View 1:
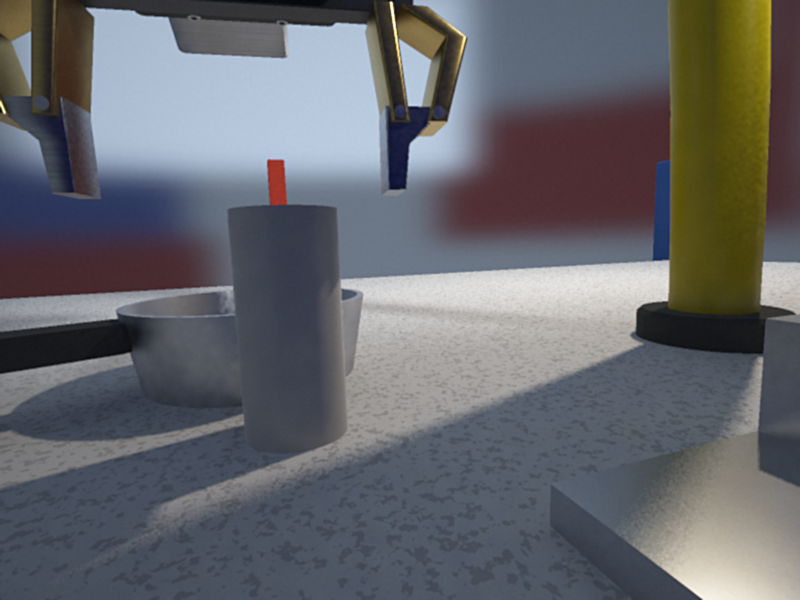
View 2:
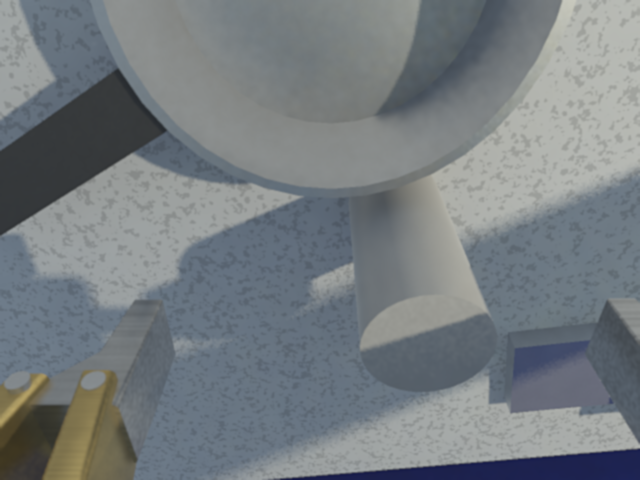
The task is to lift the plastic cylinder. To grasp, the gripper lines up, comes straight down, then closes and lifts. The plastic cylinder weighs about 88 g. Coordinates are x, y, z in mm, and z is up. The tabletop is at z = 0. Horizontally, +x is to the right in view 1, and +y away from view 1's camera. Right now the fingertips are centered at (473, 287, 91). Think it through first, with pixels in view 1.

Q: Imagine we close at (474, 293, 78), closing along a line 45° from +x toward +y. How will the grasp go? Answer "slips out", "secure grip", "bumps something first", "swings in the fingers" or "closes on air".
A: Open fingertips: (94, 229) and (359, 229)
Their height above the table: 78 mm
Way in: clear.
The fingers overlap it by 6 mm from their tips.
They meet a corner or a slope.
That's too steep for friction to hold.
Answer: slips out
